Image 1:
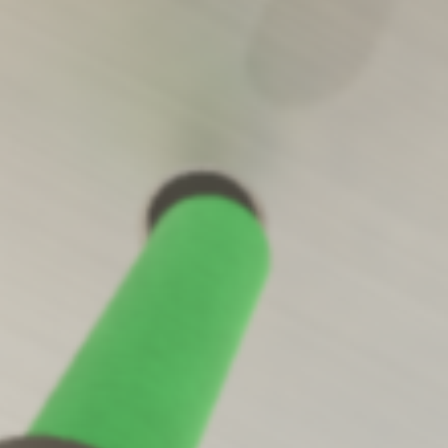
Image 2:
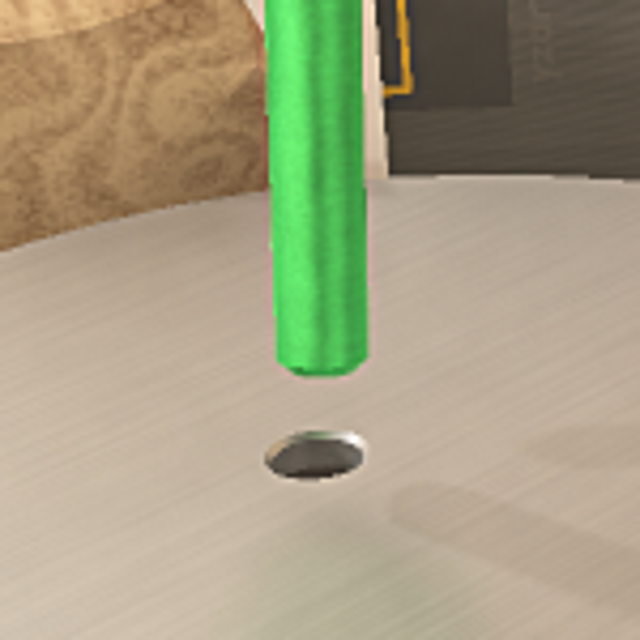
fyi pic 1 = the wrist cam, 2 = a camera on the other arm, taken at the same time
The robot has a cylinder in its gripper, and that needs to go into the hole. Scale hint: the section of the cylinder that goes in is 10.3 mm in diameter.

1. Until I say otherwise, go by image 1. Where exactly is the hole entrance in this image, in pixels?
x=202, y=227

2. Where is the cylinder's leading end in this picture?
x=213, y=249

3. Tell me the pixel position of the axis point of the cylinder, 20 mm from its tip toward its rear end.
x=162, y=347

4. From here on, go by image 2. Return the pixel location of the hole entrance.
x=316, y=454

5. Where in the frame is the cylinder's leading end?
x=322, y=369

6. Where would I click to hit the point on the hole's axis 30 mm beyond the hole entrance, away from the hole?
x=291, y=203

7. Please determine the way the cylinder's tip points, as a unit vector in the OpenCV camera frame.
[0.02, 0.97, 0.23]

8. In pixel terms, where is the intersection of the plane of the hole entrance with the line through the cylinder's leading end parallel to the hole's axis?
x=331, y=460

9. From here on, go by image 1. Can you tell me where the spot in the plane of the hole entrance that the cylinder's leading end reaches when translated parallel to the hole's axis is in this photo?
x=213, y=204

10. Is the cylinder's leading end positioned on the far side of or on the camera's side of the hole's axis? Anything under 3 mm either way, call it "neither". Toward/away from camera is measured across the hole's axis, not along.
neither

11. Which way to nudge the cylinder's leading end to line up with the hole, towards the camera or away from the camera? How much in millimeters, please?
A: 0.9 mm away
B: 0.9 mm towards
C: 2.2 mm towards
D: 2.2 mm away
D

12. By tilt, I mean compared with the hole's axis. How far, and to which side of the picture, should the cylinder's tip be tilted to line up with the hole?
11° to the left

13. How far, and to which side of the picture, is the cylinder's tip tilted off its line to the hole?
11° to the right

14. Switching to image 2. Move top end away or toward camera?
toward

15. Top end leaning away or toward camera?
away
